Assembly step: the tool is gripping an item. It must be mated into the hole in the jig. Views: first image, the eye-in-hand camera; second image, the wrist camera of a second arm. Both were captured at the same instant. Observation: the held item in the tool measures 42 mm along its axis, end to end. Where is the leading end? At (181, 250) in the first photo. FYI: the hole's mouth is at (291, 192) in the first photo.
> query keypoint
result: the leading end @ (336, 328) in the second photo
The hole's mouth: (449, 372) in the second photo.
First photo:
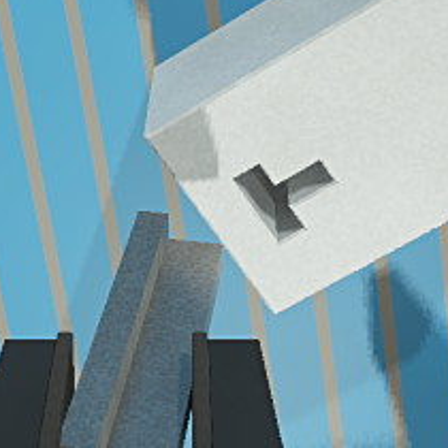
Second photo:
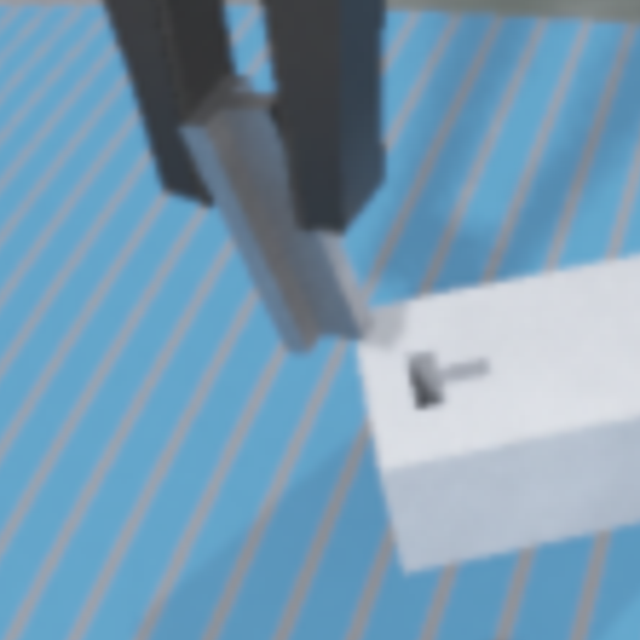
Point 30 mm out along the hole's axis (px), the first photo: (304, 320)
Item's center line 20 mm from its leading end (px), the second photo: (292, 227)
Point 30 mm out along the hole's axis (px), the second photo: (424, 214)
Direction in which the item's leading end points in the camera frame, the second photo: [0.20, 0.68, 0.71]
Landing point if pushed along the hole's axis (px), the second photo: (346, 370)
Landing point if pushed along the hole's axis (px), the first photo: (183, 217)
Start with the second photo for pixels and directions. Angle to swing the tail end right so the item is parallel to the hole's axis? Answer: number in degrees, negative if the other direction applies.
9
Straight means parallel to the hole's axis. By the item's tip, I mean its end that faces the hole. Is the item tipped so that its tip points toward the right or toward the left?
Its tip points toward the right.
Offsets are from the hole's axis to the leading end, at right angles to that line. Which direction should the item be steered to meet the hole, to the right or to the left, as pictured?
It should be steered to the right.
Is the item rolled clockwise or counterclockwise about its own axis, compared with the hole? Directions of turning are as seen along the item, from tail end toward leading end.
Clockwise
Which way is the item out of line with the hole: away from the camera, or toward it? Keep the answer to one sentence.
It is out of line away from the camera.
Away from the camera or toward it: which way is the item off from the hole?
away
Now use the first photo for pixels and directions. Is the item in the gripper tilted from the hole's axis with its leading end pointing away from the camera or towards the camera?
Towards
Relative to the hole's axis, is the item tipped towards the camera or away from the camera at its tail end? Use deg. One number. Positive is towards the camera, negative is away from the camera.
-4
